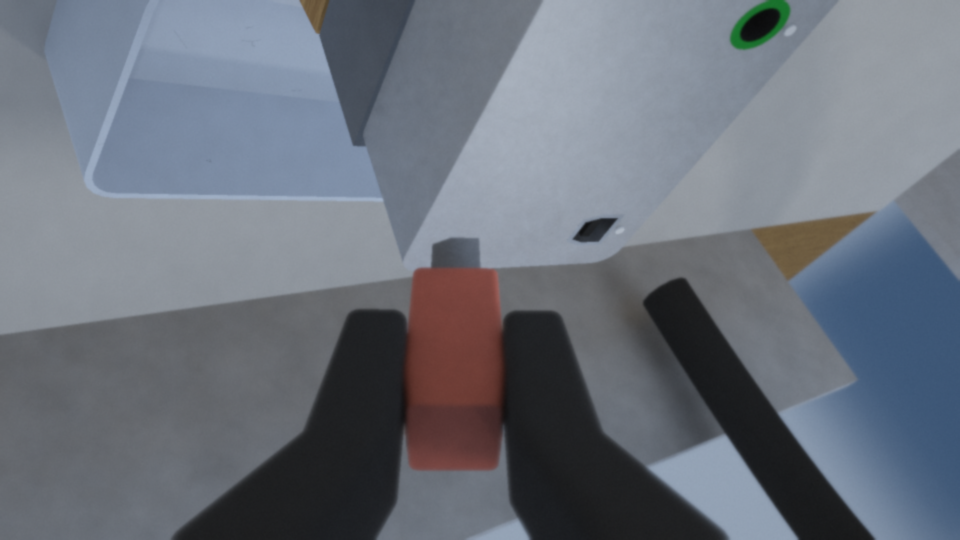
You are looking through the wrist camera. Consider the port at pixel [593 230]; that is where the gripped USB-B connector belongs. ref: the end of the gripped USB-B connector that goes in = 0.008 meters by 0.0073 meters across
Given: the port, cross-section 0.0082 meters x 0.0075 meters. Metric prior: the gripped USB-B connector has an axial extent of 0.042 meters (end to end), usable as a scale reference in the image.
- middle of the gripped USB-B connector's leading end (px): [455, 259]
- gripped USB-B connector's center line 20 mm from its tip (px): [454, 330]
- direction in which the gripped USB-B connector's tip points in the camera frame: [-0.02, -0.50, 0.86]
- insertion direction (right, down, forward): [-0.31, -0.83, 0.47]
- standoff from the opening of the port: 13.9 mm
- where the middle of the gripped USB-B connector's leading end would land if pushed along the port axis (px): [431, 191]
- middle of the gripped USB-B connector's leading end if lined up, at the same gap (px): [620, 287]
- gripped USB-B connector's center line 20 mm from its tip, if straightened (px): [495, 370]

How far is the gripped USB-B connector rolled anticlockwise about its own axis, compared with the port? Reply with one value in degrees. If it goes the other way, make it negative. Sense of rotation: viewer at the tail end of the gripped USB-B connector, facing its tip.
17

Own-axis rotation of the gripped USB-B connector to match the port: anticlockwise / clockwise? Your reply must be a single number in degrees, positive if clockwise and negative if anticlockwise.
17

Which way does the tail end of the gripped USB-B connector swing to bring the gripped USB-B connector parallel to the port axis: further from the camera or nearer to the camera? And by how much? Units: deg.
33 deg further

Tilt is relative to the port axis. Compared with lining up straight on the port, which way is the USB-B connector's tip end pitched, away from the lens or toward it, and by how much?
Away from the lens, 33°

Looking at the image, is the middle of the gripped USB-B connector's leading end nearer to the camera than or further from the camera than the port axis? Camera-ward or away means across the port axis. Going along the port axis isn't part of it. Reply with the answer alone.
nearer

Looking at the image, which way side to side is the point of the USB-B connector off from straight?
Right
